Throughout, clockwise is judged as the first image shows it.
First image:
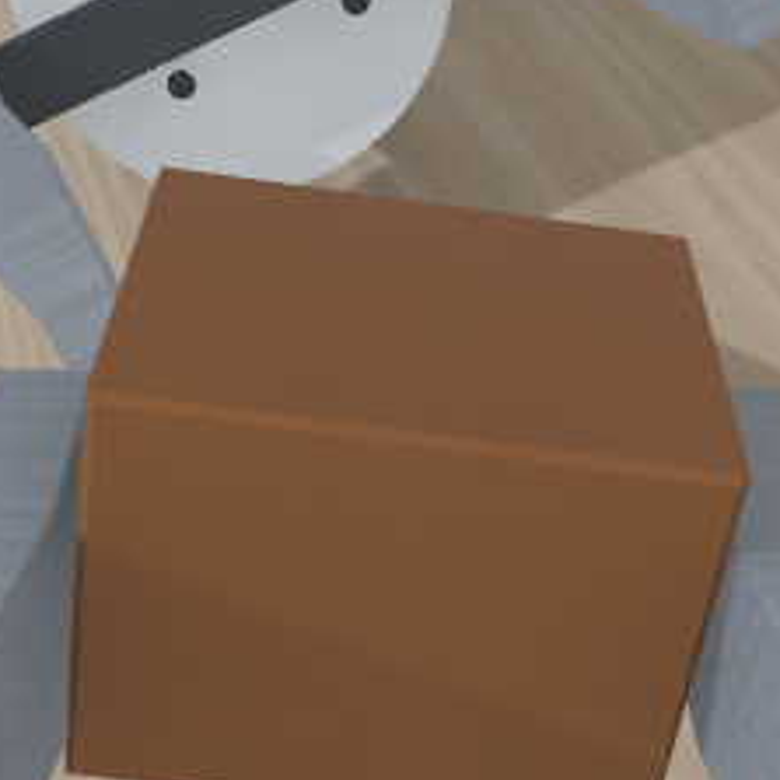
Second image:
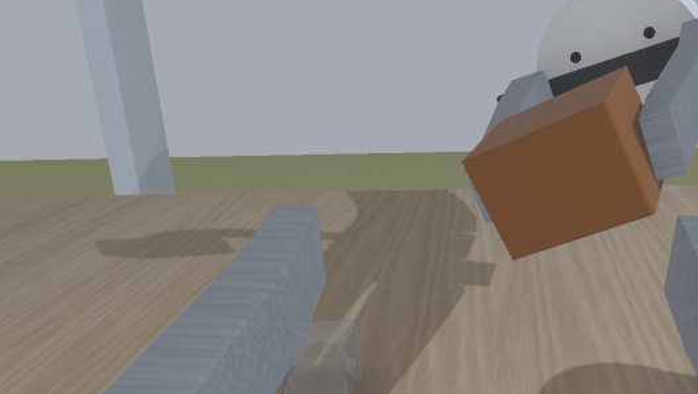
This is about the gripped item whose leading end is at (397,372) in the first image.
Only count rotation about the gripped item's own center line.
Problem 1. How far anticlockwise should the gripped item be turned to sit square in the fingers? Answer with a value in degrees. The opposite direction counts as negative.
6

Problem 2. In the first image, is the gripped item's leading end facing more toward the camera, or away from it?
away

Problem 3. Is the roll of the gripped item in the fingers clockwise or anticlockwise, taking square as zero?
clockwise
